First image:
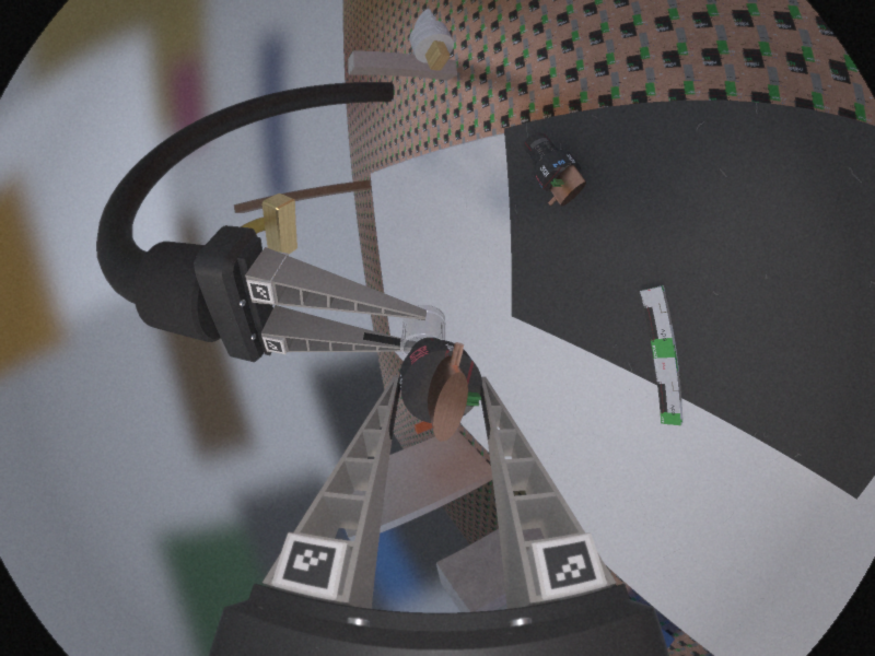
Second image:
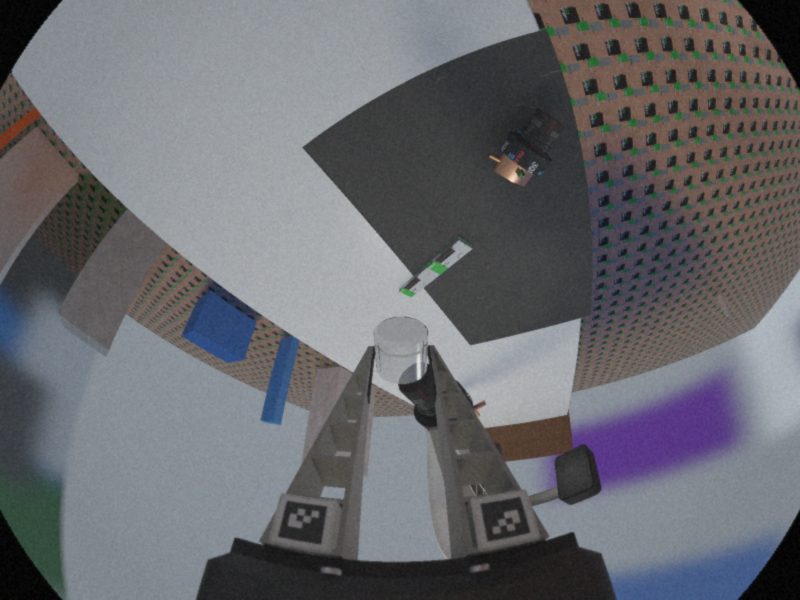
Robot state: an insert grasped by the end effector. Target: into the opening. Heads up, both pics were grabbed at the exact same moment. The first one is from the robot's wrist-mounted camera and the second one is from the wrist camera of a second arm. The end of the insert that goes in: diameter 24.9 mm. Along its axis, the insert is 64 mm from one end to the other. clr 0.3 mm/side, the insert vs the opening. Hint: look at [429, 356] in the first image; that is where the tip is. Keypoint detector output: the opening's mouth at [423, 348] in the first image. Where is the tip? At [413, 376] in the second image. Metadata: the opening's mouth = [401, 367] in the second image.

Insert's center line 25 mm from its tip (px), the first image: [435, 372]
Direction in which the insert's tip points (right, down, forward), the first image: [-0.16, -0.26, 0.95]
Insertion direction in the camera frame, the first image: [0.00, -0.75, 0.66]
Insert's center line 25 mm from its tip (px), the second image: [434, 397]
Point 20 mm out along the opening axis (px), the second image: [401, 391]
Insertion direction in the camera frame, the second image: [-0.02, -0.90, -0.45]
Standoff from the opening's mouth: 0.011 m
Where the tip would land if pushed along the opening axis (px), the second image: [413, 364]
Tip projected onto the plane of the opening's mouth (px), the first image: [429, 342]

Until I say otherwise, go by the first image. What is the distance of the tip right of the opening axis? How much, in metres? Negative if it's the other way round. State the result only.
0.004

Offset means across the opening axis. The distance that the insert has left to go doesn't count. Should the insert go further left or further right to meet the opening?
left

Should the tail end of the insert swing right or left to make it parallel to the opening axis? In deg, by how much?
8° left

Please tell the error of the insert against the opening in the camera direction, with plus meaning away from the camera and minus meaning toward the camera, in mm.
-7 mm

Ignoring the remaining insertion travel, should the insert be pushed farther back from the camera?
Yes.

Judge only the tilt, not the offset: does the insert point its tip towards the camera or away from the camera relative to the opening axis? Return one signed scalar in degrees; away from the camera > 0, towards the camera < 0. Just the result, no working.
34

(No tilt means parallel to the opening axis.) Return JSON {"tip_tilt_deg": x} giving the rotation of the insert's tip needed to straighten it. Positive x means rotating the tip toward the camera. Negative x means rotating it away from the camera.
{"tip_tilt_deg": 34}

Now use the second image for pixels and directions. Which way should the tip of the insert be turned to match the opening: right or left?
Right

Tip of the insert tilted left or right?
Left
